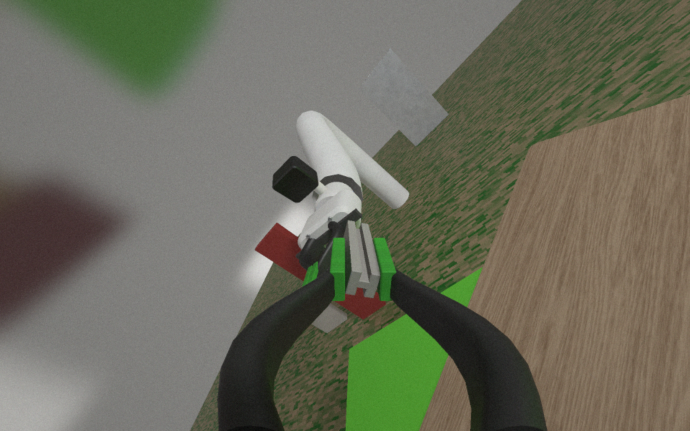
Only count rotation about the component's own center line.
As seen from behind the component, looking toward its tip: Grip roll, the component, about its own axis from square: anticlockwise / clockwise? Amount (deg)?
Clockwise, 13°
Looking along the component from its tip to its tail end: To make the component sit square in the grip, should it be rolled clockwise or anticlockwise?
Clockwise
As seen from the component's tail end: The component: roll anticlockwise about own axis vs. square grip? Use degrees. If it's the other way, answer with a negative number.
-13
